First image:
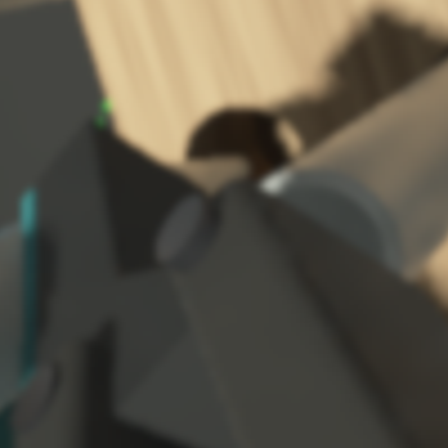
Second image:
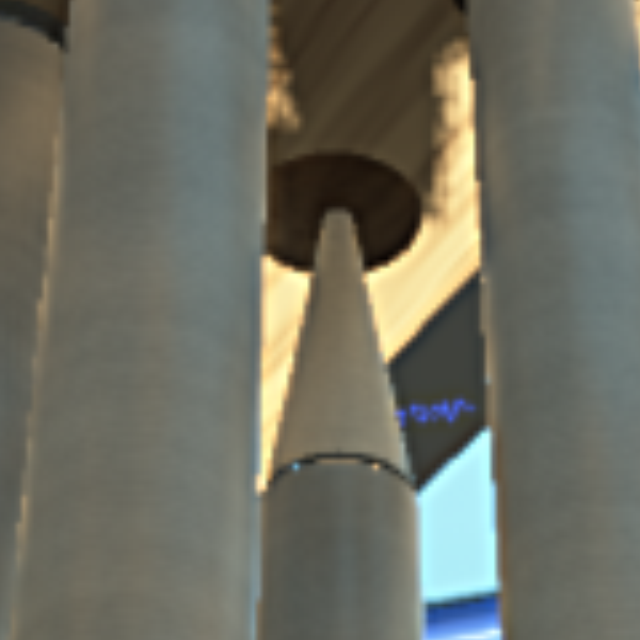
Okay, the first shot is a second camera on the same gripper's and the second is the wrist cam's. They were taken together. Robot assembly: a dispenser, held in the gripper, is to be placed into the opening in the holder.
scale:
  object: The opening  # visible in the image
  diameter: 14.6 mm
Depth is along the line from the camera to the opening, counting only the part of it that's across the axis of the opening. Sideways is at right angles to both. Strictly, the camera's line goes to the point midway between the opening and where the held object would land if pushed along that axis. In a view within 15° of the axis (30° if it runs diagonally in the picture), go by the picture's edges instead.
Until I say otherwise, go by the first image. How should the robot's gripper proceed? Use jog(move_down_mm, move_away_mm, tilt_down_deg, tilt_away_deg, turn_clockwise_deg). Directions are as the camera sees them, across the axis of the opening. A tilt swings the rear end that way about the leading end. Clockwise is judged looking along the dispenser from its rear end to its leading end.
jog(0.0, -0.3, 0, 0, 0)
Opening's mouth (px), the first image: [242, 167]
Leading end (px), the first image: [240, 168]
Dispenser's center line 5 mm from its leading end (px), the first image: [227, 176]
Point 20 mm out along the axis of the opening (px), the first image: [187, 201]
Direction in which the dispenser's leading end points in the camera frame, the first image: [0.37, -0.13, 0.92]
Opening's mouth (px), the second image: [334, 216]
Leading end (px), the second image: [337, 219]
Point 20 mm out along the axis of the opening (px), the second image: [334, 406]
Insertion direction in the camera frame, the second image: [-0.02, -0.82, 0.57]
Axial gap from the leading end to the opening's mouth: 0.2 mm
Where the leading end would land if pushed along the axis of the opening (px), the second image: [337, 217]
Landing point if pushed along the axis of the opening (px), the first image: [240, 168]
